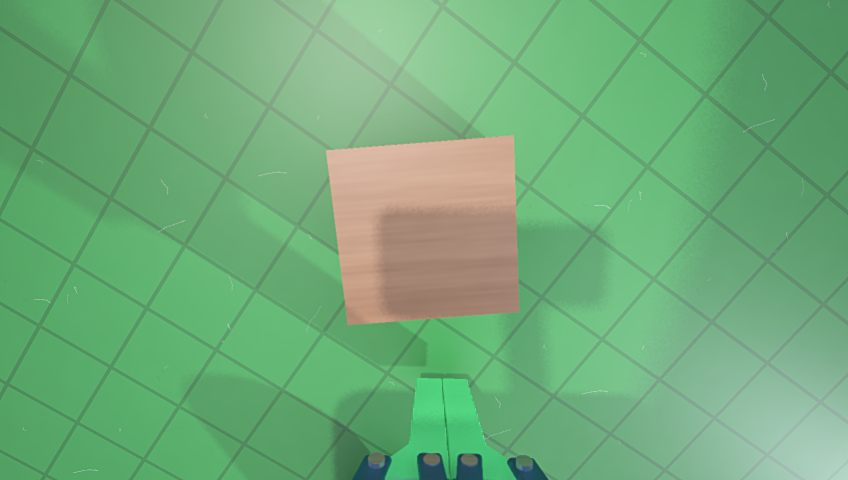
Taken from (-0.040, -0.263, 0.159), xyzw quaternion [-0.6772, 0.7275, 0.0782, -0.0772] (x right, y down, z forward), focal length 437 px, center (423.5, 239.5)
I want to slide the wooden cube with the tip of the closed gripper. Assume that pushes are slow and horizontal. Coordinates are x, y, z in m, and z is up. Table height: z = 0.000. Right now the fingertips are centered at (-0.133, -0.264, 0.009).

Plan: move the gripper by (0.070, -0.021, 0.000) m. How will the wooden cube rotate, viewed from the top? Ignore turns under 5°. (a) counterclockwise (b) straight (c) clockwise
a
